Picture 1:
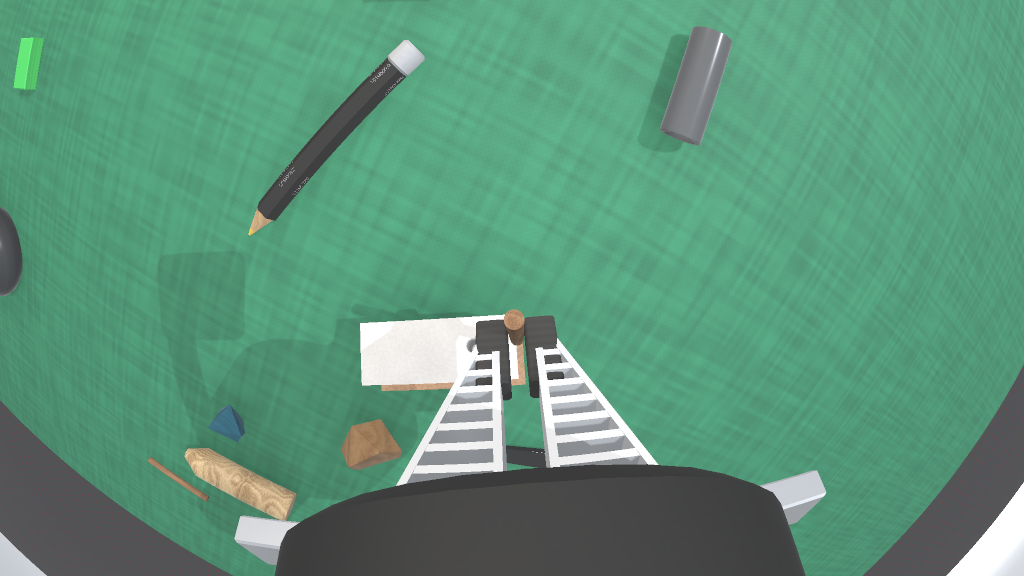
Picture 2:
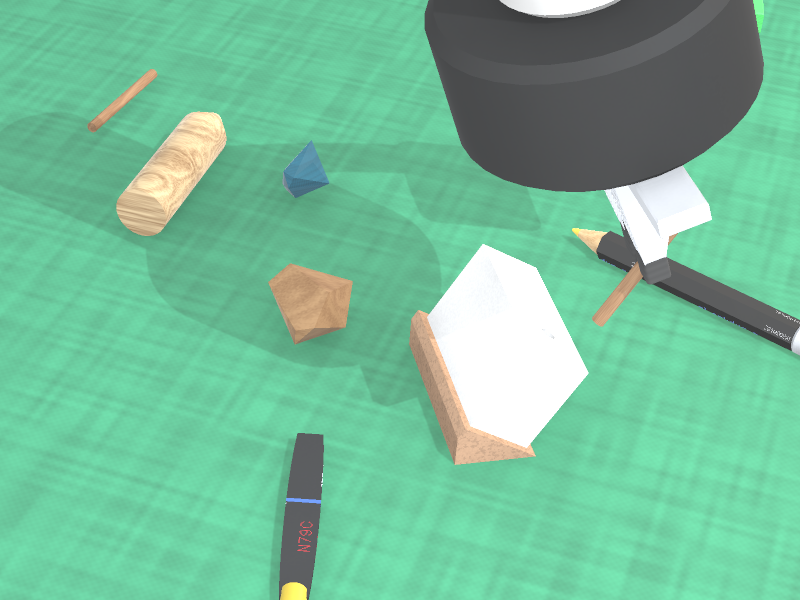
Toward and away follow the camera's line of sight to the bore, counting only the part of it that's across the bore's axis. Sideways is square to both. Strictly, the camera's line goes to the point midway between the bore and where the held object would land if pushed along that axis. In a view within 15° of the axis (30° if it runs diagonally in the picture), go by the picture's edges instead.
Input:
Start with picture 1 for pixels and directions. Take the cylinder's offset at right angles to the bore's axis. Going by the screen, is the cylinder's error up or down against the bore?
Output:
The error is up on the screen.
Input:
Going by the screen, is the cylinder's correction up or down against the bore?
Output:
The correction is down on the screen.
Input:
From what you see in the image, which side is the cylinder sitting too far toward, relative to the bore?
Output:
The right
